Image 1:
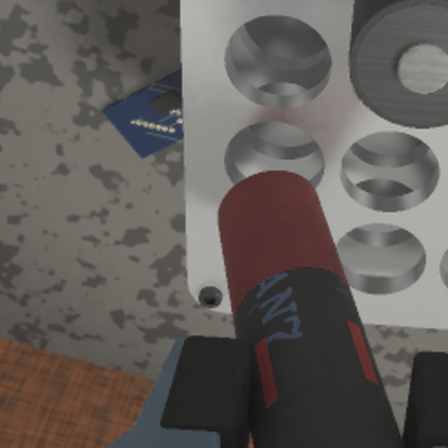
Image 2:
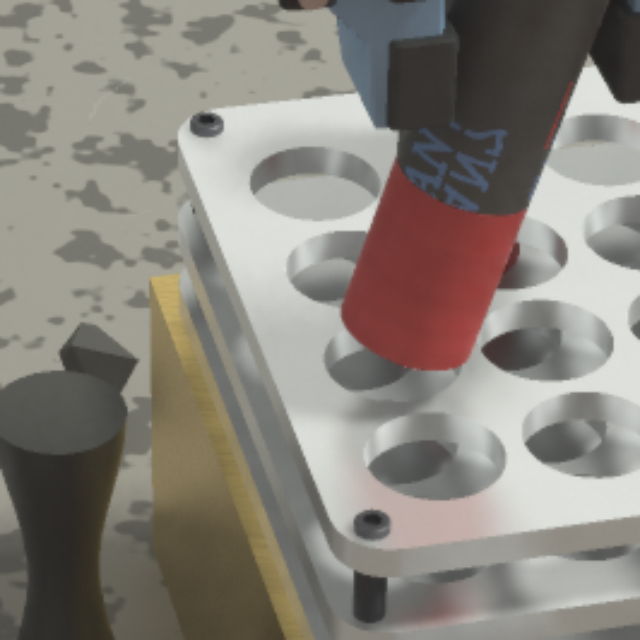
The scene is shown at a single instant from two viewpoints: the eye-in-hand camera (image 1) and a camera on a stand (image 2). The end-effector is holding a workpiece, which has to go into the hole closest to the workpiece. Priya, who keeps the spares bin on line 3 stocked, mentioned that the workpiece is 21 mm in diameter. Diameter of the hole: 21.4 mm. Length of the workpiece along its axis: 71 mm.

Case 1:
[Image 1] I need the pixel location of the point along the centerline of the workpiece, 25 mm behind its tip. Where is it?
(291, 300)
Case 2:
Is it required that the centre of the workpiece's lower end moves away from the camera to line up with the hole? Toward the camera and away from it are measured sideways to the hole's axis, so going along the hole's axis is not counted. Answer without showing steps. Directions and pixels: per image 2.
yes
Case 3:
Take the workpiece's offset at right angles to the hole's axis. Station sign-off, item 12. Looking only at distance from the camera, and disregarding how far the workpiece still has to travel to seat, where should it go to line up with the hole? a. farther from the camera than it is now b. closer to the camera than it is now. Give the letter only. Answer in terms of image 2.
a
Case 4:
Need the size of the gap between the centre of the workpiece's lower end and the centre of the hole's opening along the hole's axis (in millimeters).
9.0
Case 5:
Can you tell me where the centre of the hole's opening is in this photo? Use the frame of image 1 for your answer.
(274, 163)
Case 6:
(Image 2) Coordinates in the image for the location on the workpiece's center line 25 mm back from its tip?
(457, 193)
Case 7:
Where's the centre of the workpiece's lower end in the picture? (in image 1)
(268, 210)
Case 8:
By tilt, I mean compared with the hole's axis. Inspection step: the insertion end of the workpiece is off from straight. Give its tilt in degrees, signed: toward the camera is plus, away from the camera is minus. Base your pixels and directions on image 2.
6°
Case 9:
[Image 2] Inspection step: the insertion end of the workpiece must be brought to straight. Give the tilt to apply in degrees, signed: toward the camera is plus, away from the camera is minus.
-6°
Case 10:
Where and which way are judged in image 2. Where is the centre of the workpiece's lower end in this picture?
(405, 332)
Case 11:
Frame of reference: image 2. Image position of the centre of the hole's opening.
(393, 359)
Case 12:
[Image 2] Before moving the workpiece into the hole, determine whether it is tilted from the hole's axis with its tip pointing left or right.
left
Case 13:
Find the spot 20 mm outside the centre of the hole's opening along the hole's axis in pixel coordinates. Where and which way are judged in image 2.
(397, 252)
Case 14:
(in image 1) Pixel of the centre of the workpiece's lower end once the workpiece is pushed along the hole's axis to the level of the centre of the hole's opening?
(274, 183)
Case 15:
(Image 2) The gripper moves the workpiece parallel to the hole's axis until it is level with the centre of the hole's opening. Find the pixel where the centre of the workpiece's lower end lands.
(403, 379)
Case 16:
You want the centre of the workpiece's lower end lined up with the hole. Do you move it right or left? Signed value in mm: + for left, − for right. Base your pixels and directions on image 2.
1.7
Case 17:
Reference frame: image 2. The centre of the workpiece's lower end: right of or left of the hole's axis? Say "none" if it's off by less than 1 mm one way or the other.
right
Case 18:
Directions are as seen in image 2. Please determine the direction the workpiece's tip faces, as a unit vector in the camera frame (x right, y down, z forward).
[-0.33, 0.76, 0.56]
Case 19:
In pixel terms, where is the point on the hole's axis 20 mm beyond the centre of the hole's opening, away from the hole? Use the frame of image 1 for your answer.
(260, 227)
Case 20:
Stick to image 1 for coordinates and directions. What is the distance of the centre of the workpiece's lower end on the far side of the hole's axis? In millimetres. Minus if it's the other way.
5.2
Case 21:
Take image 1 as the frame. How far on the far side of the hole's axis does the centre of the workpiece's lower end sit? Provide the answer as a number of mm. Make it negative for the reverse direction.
5.2
